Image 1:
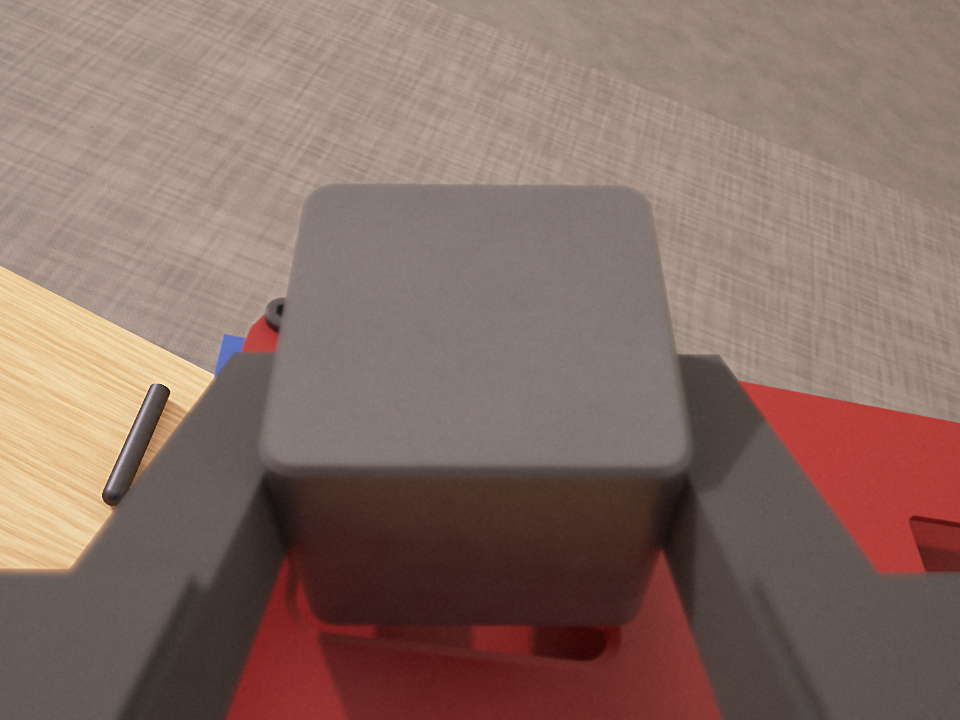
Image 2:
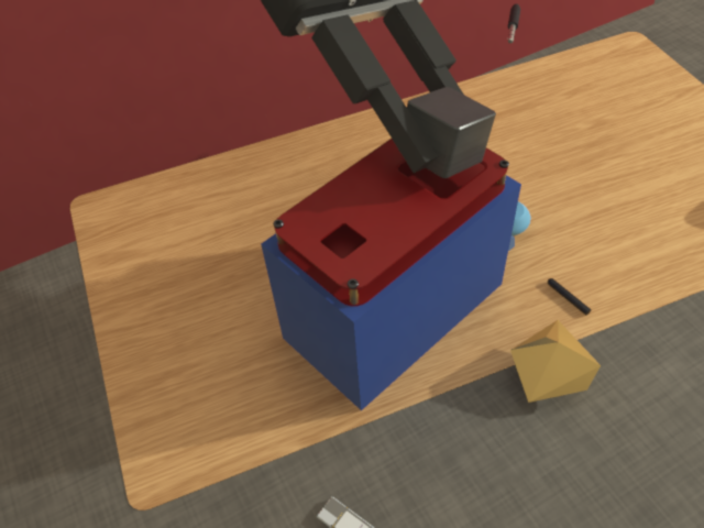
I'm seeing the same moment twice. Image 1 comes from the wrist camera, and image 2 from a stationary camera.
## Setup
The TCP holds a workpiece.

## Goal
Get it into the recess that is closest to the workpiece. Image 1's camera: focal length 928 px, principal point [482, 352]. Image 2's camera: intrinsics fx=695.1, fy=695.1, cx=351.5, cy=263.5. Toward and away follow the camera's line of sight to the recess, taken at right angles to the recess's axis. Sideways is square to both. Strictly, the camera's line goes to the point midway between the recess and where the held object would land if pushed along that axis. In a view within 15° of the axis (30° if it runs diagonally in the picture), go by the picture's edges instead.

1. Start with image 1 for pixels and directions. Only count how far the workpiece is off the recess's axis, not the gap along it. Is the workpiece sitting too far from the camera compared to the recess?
No
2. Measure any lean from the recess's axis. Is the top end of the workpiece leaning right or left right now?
Left
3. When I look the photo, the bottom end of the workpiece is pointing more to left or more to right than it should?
right
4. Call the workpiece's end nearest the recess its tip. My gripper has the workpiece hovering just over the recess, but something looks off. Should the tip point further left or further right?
Further left.
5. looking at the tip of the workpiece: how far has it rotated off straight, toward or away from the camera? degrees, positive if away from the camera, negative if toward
+7°
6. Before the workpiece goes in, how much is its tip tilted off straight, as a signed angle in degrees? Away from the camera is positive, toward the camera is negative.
+7°
